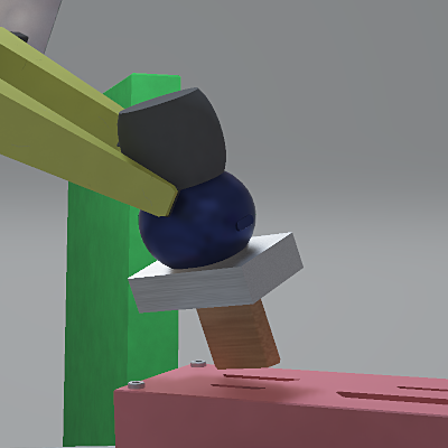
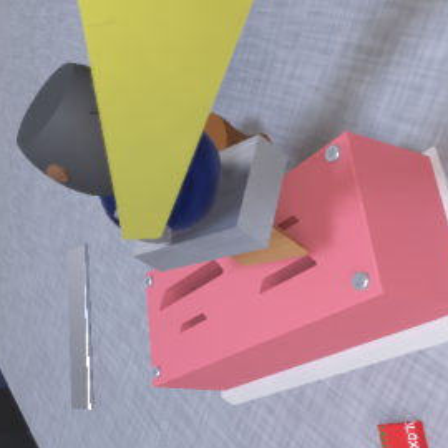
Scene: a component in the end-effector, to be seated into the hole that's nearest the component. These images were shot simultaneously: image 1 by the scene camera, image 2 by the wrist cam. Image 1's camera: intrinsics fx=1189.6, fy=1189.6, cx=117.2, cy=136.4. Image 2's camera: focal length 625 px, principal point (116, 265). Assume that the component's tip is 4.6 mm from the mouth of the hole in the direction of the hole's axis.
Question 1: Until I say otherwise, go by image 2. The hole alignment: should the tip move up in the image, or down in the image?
Down
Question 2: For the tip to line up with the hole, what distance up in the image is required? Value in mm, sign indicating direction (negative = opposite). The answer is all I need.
-5.7
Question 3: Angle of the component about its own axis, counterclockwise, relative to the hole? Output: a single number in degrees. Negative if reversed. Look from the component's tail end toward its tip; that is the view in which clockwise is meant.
-10.9
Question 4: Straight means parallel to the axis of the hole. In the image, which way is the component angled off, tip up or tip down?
Tip down
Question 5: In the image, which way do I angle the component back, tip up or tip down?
Tip up
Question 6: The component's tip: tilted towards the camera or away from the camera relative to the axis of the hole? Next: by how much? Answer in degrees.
Away, 1.5 degrees
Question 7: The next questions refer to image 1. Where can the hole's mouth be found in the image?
(258, 377)
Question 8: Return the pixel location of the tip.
(245, 366)
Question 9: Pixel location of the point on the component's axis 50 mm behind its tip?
(199, 226)
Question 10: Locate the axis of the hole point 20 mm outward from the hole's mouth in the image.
(256, 318)
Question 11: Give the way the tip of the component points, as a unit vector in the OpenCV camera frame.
[0.31, 0.94, 0.11]
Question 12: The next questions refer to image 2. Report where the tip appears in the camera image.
(277, 255)
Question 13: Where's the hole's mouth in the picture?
(285, 273)
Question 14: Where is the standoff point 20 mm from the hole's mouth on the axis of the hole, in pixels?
(238, 266)
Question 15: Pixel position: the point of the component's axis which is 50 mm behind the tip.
(166, 183)
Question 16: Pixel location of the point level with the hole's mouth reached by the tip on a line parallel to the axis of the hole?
(287, 257)
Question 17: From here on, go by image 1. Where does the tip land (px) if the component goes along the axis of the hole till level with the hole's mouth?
(245, 380)
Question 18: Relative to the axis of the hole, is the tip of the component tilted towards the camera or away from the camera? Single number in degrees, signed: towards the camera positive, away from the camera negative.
-9.6
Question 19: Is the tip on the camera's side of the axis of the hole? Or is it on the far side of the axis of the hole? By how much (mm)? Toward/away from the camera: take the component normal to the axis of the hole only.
Camera's side, 3.6 mm
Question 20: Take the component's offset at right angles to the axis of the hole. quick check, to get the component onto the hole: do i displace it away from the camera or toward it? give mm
away from the camera, 3.6 mm
